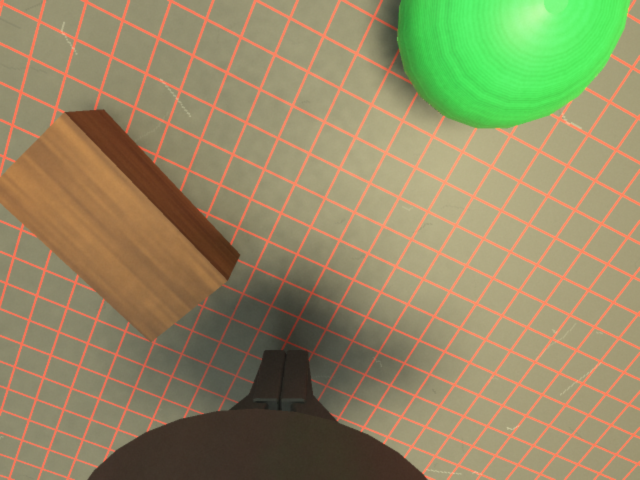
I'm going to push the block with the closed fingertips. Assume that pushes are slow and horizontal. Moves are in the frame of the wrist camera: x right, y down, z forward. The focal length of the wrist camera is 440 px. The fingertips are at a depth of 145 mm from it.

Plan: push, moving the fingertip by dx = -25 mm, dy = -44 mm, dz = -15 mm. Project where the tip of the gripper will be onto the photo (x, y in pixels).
[197, 240]

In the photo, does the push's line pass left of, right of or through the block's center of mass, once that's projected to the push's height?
Right of it

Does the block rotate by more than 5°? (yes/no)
yes

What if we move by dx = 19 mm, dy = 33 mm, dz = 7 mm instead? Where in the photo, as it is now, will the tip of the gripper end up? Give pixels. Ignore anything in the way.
[342, 463]

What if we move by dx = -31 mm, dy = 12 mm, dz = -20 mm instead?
[173, 436]
